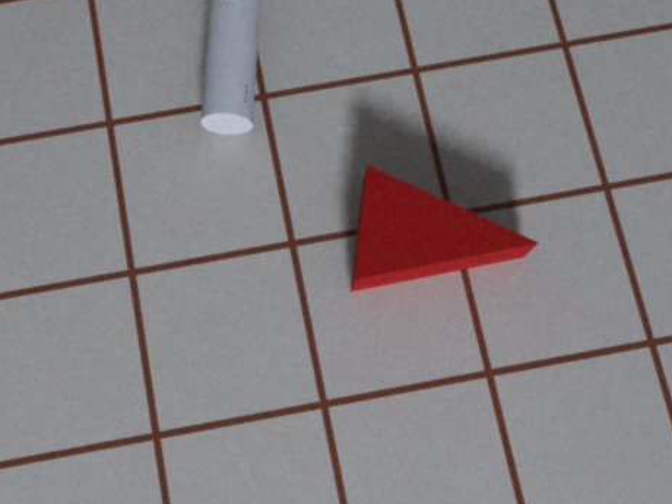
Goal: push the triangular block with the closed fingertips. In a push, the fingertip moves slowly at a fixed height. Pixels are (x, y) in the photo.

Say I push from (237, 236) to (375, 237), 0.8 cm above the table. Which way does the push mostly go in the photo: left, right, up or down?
right

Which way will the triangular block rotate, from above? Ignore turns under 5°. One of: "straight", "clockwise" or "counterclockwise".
straight
